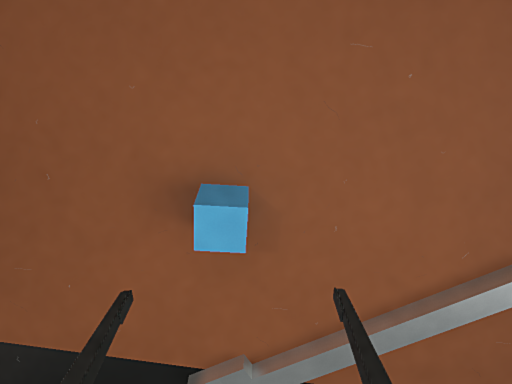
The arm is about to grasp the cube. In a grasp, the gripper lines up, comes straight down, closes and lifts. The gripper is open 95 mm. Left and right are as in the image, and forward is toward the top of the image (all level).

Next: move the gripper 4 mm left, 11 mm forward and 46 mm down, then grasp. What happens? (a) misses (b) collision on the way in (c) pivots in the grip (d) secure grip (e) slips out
a

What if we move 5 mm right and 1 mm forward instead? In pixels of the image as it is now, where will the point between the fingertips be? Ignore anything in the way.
(244, 291)

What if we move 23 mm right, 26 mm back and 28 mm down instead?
(275, 296)

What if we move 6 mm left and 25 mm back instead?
(222, 333)

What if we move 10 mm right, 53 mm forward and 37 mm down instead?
(254, 161)
